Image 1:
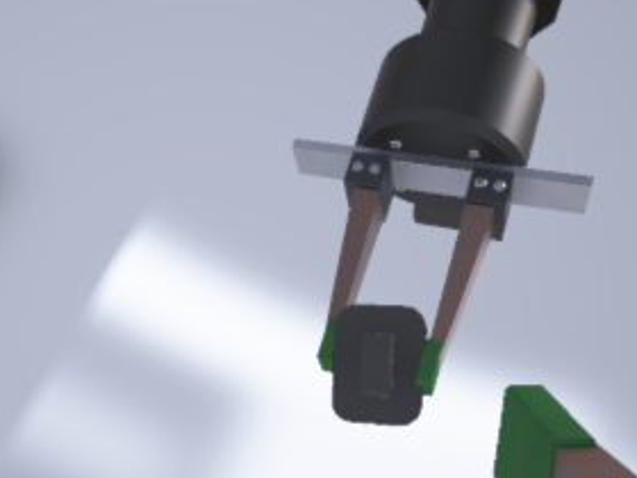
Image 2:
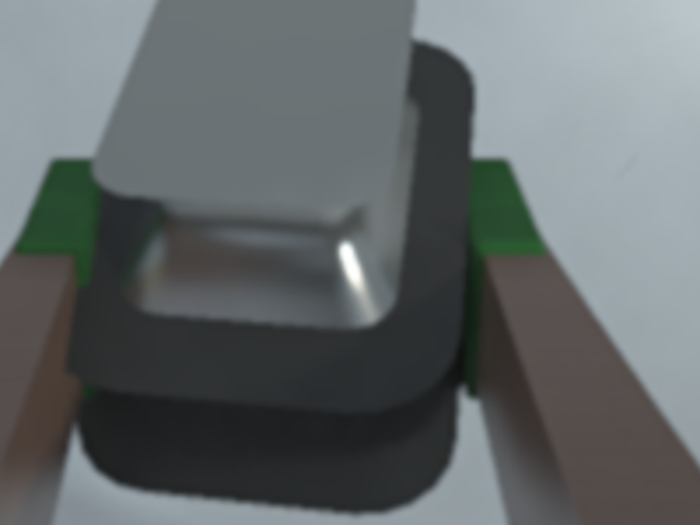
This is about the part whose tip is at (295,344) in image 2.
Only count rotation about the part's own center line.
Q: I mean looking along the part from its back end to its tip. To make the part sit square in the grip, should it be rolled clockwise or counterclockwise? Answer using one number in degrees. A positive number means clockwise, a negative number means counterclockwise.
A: -9
